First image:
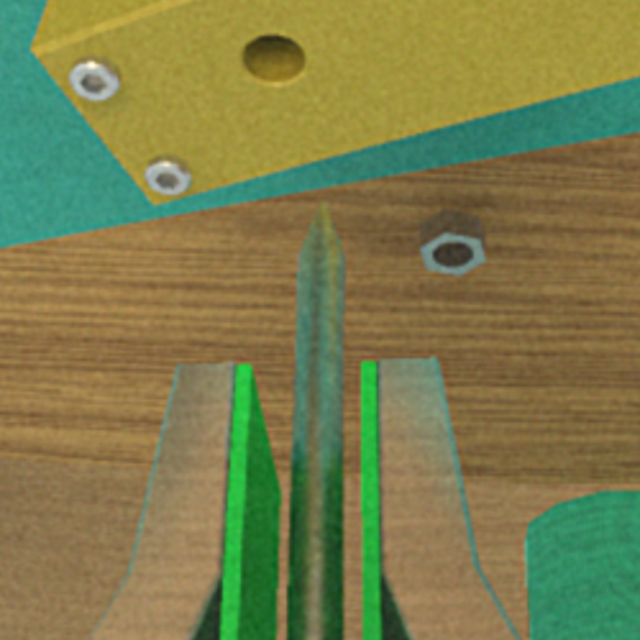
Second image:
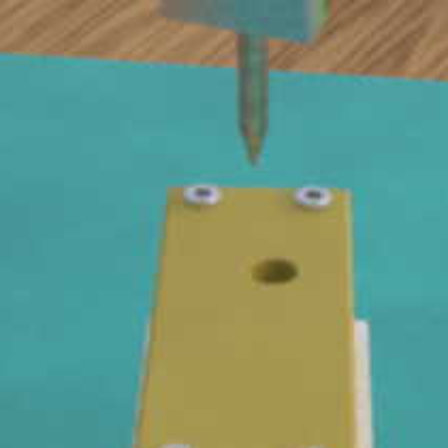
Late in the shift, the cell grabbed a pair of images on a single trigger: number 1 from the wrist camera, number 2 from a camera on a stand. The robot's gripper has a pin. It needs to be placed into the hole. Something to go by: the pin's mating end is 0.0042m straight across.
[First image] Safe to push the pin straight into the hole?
No. Move the pin 6 mm left. Then slide it straight in.
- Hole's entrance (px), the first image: (273, 61)
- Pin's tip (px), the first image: (323, 204)
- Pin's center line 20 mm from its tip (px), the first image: (318, 388)
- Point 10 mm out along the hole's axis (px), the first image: (265, 127)
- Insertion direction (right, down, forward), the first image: [0.01, -0.77, 0.64]
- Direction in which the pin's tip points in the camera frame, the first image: [-0.02, -0.76, 0.64]
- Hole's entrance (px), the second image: (272, 270)
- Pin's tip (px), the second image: (253, 165)
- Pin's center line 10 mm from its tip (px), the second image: (253, 99)
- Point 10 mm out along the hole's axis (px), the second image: (273, 208)
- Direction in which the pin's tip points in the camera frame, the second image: [0.01, 0.91, 0.42]
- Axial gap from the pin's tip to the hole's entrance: 20 mm
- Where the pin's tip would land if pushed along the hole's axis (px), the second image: (252, 290)
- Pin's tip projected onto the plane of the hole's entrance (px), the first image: (331, 64)
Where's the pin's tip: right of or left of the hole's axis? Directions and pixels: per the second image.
Left
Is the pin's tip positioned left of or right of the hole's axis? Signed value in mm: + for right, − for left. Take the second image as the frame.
-3
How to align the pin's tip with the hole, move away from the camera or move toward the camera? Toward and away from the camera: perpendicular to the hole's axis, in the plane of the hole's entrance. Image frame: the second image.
Away
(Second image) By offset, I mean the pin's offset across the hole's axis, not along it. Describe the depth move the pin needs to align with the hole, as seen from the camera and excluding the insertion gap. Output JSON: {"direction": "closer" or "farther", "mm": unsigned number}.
{"direction": "farther", "mm": 5}
